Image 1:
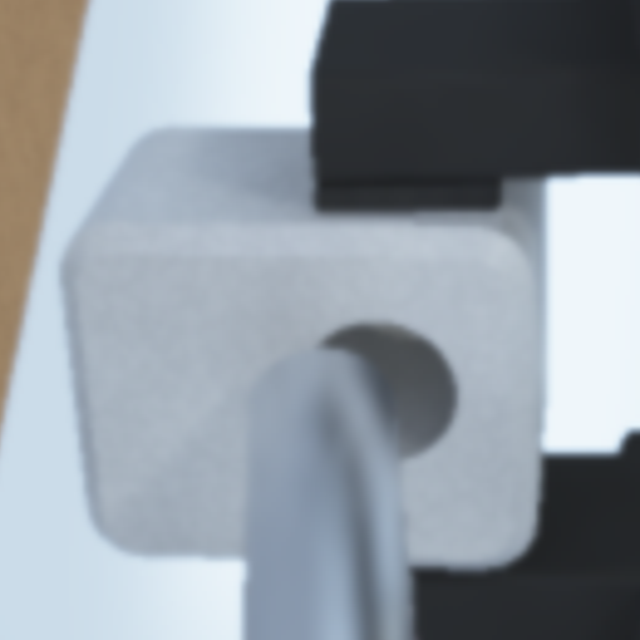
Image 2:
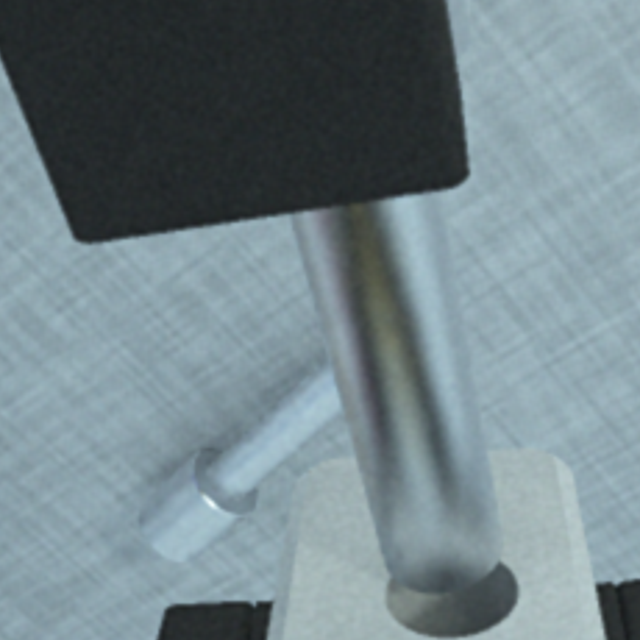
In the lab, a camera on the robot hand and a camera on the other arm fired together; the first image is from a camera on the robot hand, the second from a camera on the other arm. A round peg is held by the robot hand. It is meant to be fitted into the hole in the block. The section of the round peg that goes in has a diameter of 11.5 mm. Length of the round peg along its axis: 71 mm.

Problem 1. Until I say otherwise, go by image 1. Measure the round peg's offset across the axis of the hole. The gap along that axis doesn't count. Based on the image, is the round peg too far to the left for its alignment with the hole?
Yes
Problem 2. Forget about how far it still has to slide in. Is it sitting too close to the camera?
No
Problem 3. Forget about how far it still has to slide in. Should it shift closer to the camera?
Yes
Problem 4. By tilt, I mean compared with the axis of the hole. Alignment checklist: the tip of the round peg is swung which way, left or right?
left
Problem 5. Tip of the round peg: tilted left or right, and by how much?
Left by 10°
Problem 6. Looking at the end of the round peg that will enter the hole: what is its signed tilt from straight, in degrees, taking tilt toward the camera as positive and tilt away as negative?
3°
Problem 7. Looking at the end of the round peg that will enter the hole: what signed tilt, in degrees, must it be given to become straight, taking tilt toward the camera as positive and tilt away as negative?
-3°
